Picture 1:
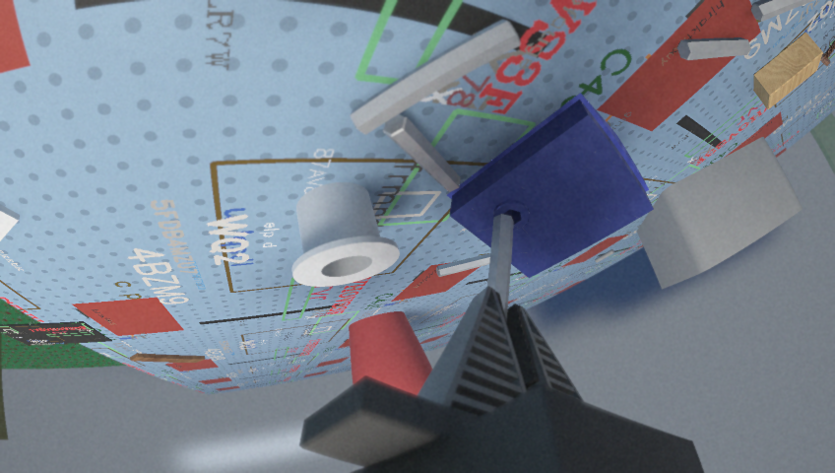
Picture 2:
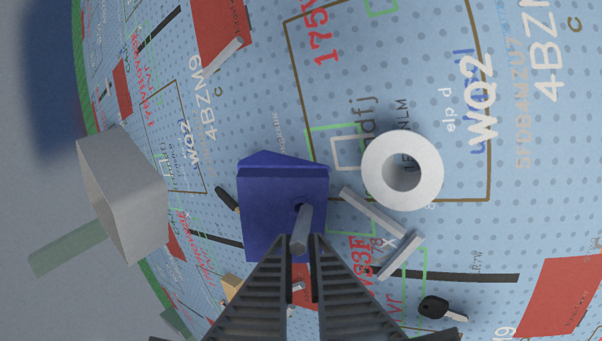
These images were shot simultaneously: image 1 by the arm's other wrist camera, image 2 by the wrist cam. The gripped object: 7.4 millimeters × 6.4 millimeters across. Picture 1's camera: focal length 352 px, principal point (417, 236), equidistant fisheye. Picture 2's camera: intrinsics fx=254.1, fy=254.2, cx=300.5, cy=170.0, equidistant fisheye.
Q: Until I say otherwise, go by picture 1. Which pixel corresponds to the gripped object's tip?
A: (503, 218)

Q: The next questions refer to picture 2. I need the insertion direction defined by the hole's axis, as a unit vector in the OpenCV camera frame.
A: [-0.03, -0.42, 0.91]

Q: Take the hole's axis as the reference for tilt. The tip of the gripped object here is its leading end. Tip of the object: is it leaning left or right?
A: Right.

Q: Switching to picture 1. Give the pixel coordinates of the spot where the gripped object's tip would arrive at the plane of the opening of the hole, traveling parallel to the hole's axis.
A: (503, 214)

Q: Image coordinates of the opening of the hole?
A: (511, 217)

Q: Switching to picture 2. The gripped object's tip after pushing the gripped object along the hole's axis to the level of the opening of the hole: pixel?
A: (306, 206)

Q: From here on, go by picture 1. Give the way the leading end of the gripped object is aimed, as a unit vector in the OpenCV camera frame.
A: [0.18, -0.86, 0.48]

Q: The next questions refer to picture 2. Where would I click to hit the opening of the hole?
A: (300, 208)

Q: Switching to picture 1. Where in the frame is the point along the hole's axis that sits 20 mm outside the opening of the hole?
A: (513, 258)

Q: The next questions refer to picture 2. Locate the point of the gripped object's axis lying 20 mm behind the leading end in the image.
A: (303, 224)

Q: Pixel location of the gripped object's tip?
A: (306, 209)

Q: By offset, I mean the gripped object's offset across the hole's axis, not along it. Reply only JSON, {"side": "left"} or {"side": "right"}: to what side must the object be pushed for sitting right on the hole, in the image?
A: {"side": "left"}

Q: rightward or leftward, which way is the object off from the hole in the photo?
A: rightward

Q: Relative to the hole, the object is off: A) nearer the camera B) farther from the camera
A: A

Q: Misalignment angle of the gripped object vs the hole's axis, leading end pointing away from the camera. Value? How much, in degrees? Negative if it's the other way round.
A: 13

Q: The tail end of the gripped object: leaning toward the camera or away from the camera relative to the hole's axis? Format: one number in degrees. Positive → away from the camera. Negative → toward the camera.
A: -13
